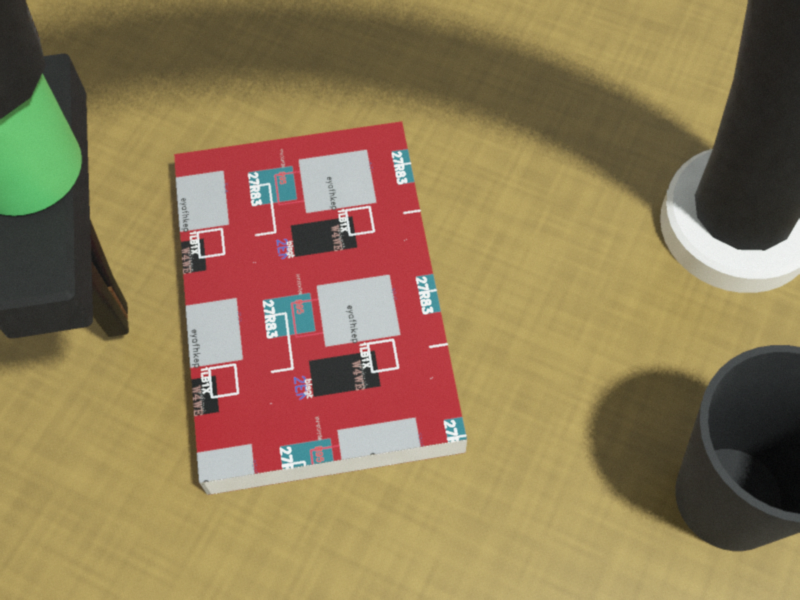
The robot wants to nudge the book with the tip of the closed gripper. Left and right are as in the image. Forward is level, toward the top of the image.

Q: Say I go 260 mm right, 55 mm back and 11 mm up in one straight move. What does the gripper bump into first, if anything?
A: The book
